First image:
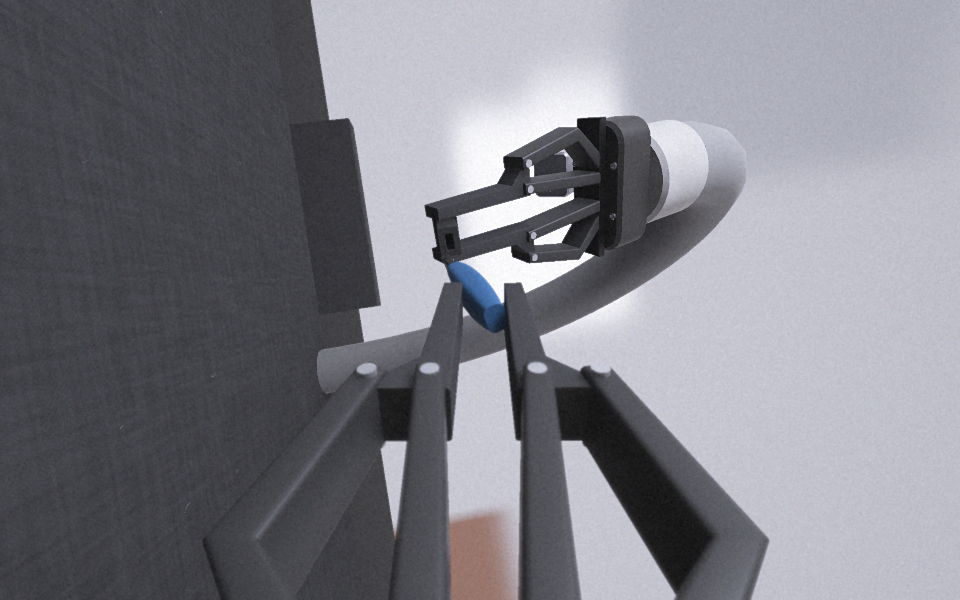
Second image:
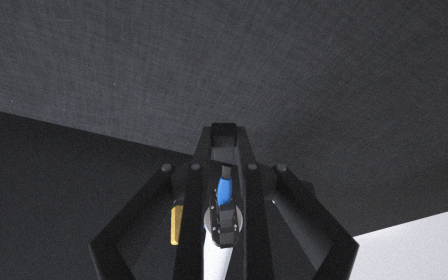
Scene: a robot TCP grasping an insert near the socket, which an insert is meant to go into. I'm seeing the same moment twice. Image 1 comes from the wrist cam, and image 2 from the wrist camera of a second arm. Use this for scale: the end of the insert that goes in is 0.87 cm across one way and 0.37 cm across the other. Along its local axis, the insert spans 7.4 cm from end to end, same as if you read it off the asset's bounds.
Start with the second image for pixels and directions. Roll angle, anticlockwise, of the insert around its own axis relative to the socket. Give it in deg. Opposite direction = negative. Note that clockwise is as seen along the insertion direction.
12.0

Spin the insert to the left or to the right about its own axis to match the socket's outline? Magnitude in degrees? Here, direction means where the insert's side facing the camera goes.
12.0° right

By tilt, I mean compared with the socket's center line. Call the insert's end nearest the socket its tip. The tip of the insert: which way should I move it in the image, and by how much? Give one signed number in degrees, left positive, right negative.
3.1°

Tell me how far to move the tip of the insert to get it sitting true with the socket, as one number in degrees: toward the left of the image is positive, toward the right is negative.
3.1°

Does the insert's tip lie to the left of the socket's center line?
No

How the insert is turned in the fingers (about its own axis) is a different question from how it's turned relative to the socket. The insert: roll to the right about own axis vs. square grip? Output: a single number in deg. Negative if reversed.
-19.2

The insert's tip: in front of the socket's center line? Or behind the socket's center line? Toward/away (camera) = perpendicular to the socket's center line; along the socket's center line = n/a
Behind

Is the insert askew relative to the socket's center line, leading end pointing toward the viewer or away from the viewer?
Away

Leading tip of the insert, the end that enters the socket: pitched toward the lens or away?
Away
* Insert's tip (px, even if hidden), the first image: (447, 262)
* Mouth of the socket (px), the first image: (449, 241)
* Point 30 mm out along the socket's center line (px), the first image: (455, 260)
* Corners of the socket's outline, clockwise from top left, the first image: (444, 234), (452, 233), (454, 249), (447, 250)
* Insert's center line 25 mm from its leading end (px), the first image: (460, 277)
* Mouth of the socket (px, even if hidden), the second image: (224, 154)
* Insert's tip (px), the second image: (227, 165)
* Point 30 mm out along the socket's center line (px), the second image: (224, 172)
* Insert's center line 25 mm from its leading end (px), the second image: (225, 181)
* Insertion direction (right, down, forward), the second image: [0.00, -0.64, -0.77]
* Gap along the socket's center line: 22.7 mm
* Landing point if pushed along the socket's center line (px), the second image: (227, 151)
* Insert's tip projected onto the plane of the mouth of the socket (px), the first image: (443, 248)

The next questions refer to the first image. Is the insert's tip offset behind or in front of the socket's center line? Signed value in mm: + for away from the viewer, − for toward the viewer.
2.8

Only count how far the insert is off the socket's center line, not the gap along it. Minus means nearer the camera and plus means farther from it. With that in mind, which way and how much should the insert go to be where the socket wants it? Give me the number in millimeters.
-2.8 mm
